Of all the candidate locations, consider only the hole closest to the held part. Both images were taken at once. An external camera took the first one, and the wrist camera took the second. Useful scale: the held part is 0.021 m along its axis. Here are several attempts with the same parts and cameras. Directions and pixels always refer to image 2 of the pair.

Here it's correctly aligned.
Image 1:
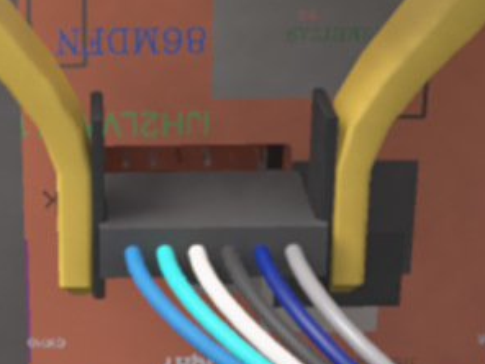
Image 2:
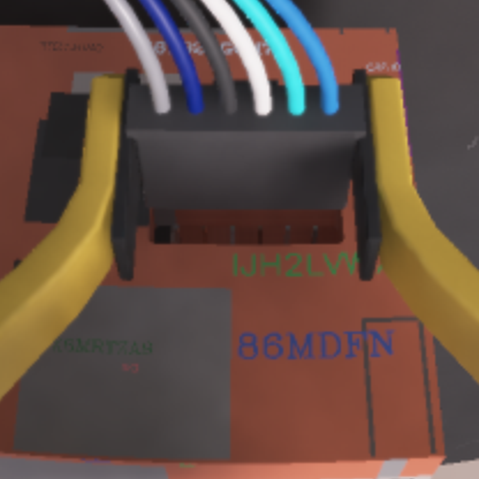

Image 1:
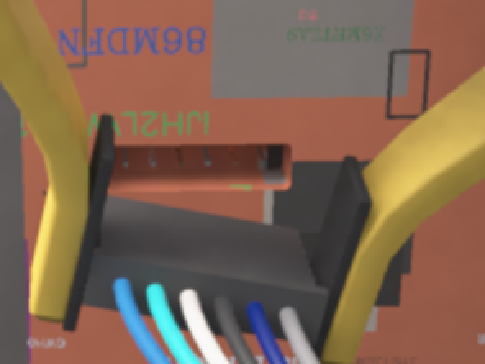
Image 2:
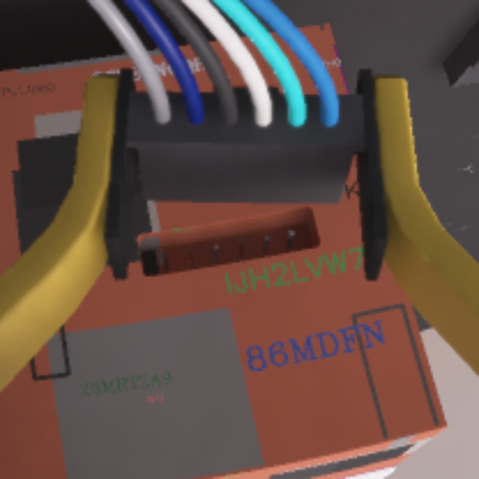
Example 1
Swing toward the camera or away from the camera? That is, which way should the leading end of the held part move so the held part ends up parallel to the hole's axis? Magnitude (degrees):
0°
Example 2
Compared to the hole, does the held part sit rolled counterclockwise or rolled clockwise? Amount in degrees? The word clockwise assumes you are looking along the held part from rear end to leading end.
Clockwise, 12°
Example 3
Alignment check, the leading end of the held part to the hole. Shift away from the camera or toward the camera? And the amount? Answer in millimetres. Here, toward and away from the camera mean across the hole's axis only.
Toward, 1.7 mm
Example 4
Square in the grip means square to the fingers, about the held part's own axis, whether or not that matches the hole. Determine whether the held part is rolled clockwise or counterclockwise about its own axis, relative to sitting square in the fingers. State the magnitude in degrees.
0°
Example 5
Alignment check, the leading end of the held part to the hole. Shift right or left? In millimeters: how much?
Left, 1.6 mm
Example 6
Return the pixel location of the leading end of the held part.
(242, 182)

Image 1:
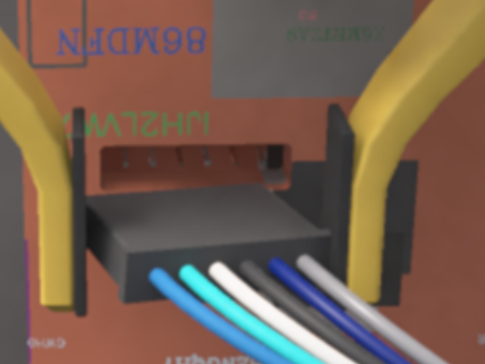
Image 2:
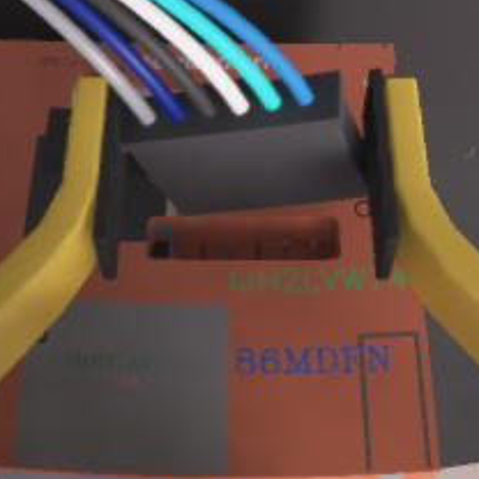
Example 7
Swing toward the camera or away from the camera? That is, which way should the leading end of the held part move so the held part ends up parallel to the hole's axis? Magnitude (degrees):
0°
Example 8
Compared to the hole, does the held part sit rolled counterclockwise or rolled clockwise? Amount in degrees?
Clockwise, 4°
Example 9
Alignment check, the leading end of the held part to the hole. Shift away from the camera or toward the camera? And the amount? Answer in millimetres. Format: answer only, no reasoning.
Toward, 1.5 mm
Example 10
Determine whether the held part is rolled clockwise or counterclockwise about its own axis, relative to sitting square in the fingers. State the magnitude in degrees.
Clockwise, 4°
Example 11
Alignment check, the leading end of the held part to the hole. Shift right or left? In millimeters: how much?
Left, 4.4 mm
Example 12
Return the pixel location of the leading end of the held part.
(275, 188)

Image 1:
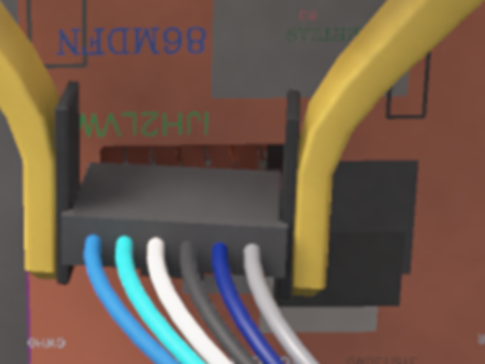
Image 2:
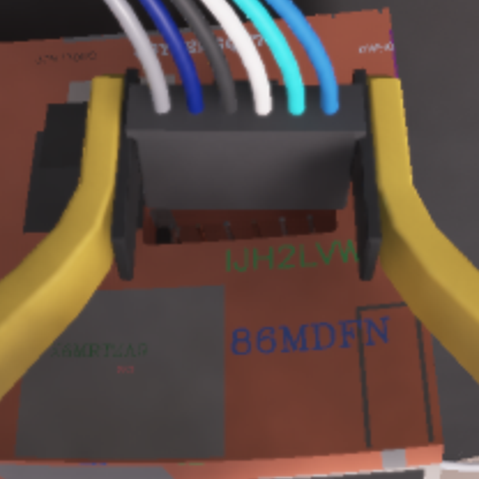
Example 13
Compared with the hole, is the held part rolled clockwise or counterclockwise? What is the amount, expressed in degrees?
Clockwise, 1°
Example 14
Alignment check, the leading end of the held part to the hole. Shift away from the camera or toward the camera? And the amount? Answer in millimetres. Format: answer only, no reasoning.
Away, 0.7 mm
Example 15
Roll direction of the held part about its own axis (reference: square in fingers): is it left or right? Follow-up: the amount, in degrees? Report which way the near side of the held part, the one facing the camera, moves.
0°
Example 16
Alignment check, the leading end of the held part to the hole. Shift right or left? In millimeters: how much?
Left, 2.2 mm
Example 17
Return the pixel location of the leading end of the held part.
(246, 190)

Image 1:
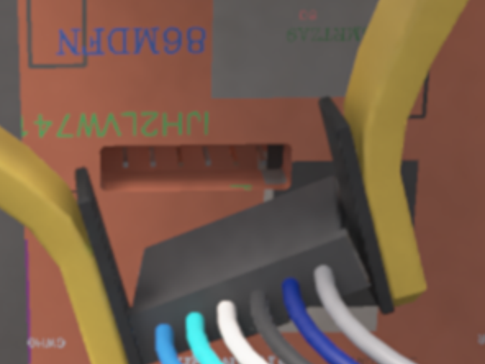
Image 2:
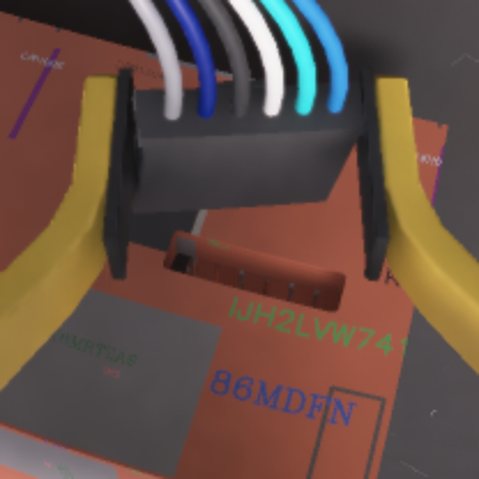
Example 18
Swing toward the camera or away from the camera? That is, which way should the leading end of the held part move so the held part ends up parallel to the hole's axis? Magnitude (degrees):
Toward, 1°
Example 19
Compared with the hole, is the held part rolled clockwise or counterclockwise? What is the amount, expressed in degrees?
Counterclockwise, 25°
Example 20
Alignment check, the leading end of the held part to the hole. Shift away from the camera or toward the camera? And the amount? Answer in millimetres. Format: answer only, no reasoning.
Toward, 1.0 mm
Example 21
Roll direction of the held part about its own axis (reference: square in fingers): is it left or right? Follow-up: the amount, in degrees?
Right, 10°
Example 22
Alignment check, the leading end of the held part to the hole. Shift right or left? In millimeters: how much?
Right, 5.0 mm
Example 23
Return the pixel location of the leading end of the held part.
(228, 188)

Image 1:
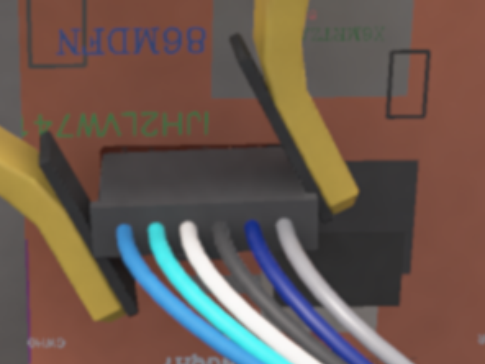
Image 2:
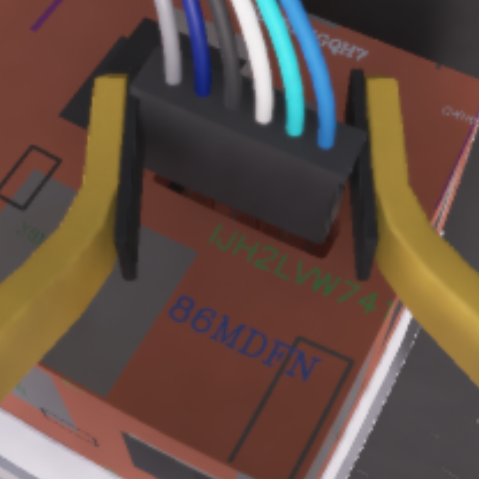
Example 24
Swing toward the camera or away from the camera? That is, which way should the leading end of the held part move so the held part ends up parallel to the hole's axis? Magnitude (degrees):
Toward, 1°
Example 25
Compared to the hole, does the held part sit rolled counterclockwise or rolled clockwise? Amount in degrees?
Counterclockwise, 3°
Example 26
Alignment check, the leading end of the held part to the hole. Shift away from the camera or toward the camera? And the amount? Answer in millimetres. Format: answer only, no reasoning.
Away, 2.2 mm
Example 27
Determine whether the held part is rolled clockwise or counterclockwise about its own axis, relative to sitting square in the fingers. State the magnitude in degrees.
Clockwise, 25°
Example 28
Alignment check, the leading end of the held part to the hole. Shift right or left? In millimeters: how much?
Right, 1.2 mm
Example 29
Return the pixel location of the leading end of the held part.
(238, 188)
